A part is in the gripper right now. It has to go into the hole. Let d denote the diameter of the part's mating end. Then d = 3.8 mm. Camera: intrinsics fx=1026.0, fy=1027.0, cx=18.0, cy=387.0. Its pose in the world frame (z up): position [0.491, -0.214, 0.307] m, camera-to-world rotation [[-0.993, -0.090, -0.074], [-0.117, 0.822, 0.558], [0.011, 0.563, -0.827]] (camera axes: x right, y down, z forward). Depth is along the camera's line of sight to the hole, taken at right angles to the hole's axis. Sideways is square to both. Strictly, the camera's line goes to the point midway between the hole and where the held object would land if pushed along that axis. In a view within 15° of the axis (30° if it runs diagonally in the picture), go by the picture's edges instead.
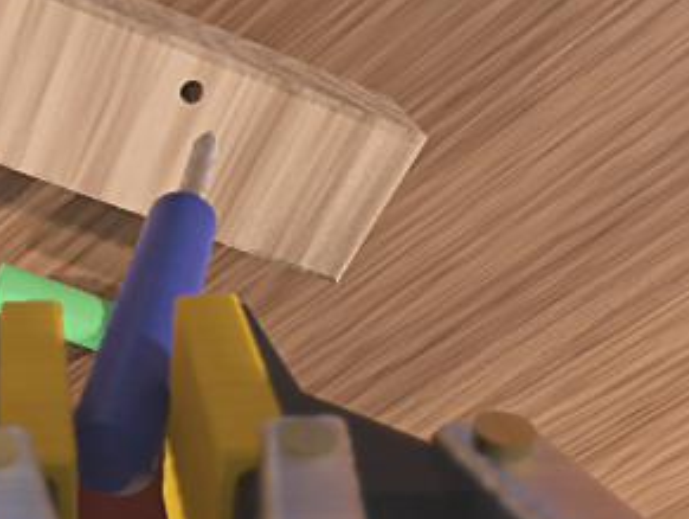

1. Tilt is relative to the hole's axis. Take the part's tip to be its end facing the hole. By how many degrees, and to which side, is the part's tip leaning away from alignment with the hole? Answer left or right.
16 degrees, right

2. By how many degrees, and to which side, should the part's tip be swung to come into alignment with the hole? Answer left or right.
16 degrees, left

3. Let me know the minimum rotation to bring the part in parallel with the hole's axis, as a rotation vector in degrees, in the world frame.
[6, -16, 0]

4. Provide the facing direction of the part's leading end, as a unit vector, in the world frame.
[-0.27, -0.09, -0.96]

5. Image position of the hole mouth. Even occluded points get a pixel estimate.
[192, 92]

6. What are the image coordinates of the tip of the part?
[210, 131]

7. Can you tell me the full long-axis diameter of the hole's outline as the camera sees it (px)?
25

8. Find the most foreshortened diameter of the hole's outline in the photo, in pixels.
23

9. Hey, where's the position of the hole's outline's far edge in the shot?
[196, 102]

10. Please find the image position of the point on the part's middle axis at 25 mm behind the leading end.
[187, 204]

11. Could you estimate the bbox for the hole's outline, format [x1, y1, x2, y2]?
[179, 80, 204, 103]

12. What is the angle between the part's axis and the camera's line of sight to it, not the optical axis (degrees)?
24

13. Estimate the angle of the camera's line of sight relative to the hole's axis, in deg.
21

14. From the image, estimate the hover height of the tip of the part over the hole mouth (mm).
19

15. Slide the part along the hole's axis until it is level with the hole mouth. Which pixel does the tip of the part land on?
[191, 92]

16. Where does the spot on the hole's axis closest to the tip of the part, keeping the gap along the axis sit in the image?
[210, 131]
